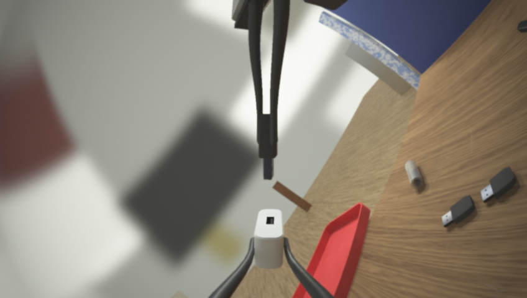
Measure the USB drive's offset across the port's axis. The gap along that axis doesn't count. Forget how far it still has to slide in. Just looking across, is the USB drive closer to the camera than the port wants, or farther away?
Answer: closer
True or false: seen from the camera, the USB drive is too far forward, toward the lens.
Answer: True
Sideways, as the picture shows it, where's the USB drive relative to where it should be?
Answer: Too far left
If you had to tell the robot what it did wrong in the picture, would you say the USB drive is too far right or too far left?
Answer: I'd say it's too far left.
